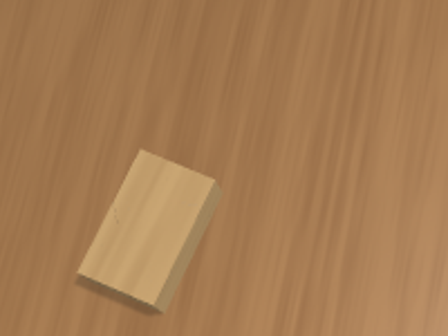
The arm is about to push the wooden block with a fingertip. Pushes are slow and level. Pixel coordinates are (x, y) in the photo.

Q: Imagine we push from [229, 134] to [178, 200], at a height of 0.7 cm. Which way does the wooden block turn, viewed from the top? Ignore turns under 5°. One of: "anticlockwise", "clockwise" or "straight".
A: straight
